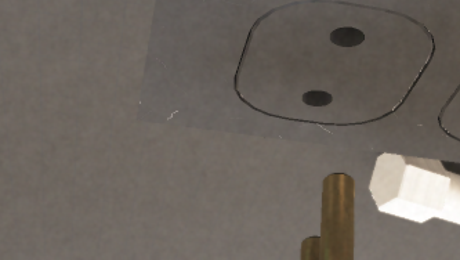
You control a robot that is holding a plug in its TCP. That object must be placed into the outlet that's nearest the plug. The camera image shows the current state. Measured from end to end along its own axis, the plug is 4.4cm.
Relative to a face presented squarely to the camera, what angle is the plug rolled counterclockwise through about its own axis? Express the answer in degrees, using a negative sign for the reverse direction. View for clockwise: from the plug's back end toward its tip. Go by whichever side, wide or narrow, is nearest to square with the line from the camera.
-9

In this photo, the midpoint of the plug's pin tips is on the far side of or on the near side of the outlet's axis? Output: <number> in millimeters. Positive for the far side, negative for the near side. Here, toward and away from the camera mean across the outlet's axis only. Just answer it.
+2.2

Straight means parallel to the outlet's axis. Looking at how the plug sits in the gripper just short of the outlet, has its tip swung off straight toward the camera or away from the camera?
Its tip has swung 4° away from the camera.

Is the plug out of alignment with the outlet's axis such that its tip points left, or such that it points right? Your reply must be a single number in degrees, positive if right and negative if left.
+1

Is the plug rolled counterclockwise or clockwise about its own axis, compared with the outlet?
counterclockwise

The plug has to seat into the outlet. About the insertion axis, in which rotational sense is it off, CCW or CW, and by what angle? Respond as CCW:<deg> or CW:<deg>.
CCW:4

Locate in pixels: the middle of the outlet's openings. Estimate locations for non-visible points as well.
[331, 69]

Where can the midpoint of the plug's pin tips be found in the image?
[326, 211]

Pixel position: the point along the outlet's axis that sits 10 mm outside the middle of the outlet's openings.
[329, 126]

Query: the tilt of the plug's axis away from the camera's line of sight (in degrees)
63°

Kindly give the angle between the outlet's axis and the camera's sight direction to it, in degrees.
58°

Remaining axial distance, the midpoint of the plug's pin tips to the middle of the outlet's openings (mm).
22.2 mm

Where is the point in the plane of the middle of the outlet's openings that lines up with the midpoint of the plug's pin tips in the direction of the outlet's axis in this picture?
[330, 76]

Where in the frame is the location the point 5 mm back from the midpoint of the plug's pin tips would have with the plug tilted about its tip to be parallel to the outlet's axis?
[325, 247]
